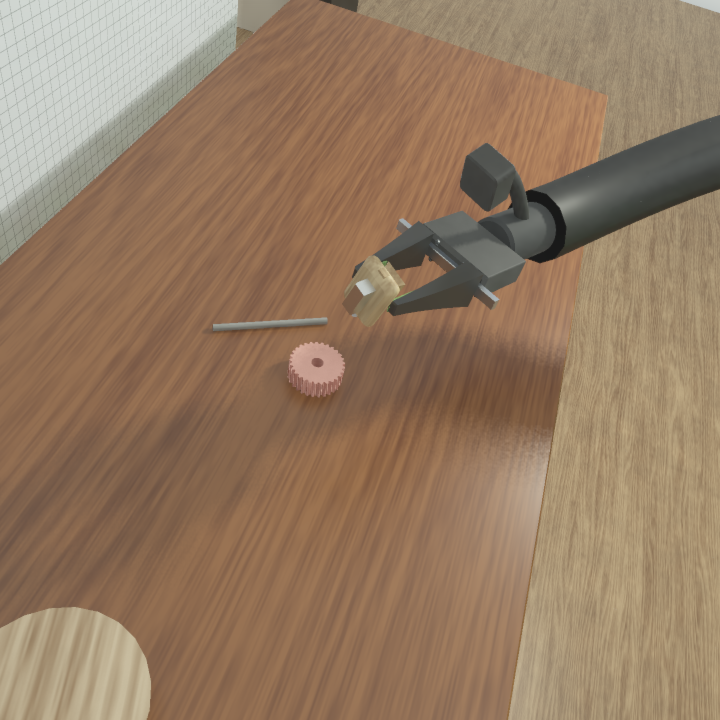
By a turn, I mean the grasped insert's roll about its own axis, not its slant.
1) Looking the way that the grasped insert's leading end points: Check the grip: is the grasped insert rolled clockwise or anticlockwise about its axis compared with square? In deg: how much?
anticlockwise, 16°

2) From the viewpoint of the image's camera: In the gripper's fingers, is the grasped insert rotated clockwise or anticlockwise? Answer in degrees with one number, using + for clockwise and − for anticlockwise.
16

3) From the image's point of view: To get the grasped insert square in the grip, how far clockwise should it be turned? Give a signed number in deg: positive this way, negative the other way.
-16

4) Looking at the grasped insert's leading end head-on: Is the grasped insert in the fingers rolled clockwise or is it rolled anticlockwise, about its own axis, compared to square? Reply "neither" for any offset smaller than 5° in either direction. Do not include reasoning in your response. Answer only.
clockwise

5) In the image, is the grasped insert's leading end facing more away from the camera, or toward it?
toward
